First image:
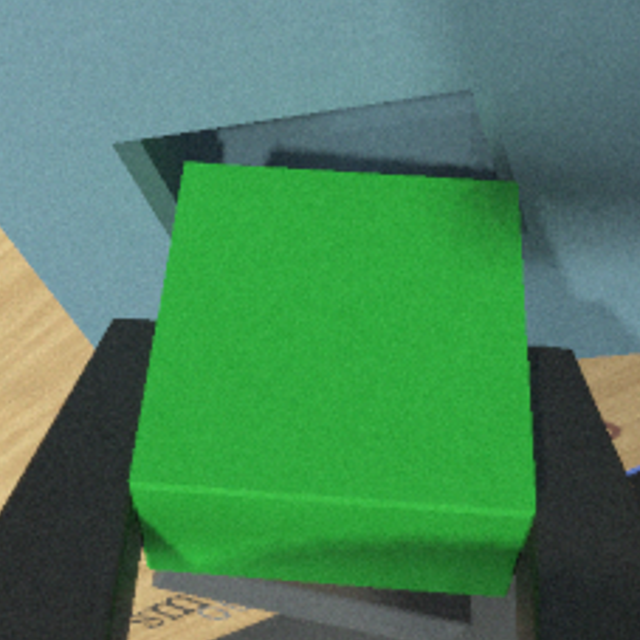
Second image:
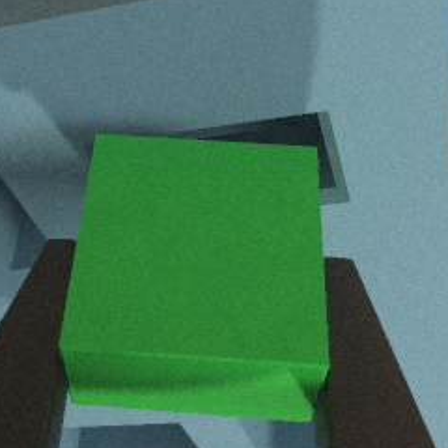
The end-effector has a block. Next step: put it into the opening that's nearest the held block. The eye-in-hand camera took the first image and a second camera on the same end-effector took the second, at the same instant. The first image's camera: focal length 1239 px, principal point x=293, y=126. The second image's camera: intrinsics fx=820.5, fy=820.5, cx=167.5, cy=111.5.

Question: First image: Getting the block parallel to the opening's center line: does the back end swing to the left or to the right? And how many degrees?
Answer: 0°

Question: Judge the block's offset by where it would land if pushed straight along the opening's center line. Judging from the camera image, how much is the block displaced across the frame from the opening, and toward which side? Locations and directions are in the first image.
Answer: 3 mm toward the right

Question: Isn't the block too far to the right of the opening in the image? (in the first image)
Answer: Yes

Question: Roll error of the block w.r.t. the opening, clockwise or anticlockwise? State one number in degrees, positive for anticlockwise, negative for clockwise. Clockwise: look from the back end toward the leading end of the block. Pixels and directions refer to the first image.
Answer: -17

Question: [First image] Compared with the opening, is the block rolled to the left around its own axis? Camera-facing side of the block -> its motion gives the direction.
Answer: No

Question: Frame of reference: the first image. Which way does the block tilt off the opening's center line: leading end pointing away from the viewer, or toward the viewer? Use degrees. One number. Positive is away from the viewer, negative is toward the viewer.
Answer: 0

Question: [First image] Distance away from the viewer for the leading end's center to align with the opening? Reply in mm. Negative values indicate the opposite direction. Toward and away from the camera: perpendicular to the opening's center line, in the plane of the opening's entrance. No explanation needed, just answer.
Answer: -3
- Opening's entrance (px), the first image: x=324, y=189
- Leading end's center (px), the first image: x=347, y=222
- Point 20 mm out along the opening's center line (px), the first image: x=312, y=347
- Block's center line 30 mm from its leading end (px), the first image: x=332, y=478
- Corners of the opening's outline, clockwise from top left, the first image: x=135, y=152, x=471, y=102, x=507, y=224, x=201, y=261
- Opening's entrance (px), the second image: x=219, y=174
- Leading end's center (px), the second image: x=203, y=174
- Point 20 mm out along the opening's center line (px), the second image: x=215, y=278
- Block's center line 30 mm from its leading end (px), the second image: x=193, y=343
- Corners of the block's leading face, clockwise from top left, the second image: x=99, y=133, x=313, y=146, x=299, y=211, x=105, y=198
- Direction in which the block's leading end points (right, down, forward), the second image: [0.08, -0.75, 0.66]
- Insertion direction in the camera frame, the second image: [0.08, -0.75, 0.66]
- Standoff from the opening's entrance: 2 mm
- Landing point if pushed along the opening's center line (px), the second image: x=204, y=163
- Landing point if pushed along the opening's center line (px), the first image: x=348, y=206

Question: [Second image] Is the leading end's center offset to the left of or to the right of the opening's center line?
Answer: Left

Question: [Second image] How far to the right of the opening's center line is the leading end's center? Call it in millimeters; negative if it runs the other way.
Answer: -3
